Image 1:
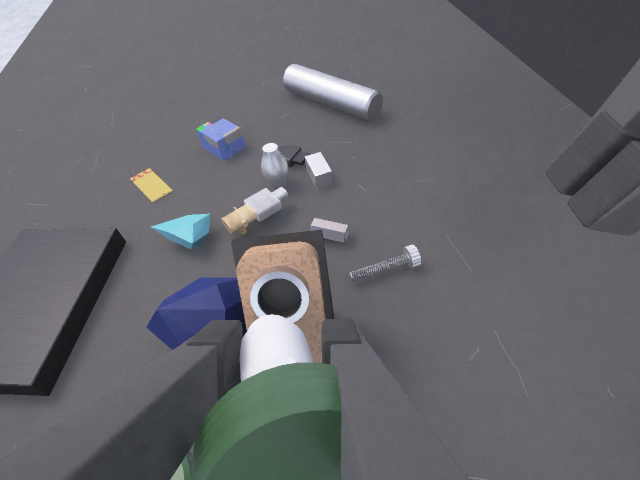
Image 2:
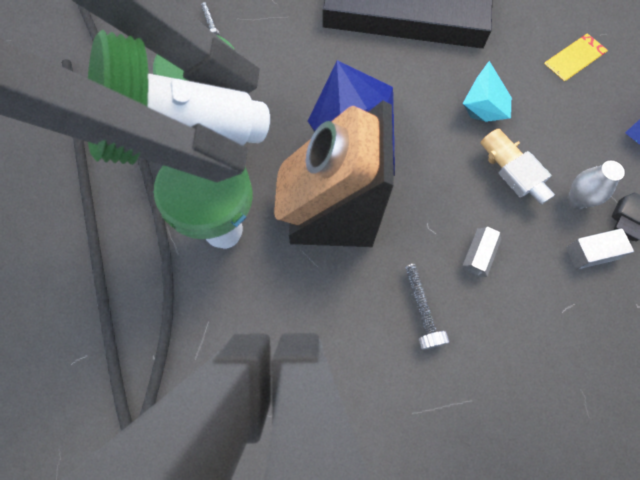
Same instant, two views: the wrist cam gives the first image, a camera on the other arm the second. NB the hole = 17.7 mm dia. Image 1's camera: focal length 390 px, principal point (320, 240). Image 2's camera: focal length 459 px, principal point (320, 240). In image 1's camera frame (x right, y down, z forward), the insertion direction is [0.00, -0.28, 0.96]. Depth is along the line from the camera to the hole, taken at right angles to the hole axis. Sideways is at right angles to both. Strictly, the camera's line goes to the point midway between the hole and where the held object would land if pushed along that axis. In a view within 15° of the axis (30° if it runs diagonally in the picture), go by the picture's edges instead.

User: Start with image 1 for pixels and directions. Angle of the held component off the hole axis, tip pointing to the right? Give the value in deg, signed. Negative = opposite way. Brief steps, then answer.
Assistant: Tip at (270, 335)
50 mm back along its center line: (294, 448)
If it were straight, that would be at (241, 452)
The difference has a component of 50.9 px to the right
At about 4.53 px/mm, that's 50.9 / 4.53 = 11.2 mm
Its back end leans asin(11.2 / 50) = 13° that way, so its tip points to the left
=> -13

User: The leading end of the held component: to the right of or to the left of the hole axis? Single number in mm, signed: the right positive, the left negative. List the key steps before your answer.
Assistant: Tip at (270, 335), hole at (279, 299)
Gap along the axis ≈ 29.9 mm
Pushed straight in, it lands at (279, 298)
Its miss has a component of 0.1 px to the left
Scale that way ≈ 2.41 px/mm
Offset = 0.1 / 2.41 = 0.0 mm
=> 0.0
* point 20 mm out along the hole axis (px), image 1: (273, 322)
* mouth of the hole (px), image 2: (320, 147)
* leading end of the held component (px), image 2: (260, 123)
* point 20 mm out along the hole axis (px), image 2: (281, 131)
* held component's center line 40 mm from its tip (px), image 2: (161, 107)
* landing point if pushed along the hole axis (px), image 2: (320, 147)
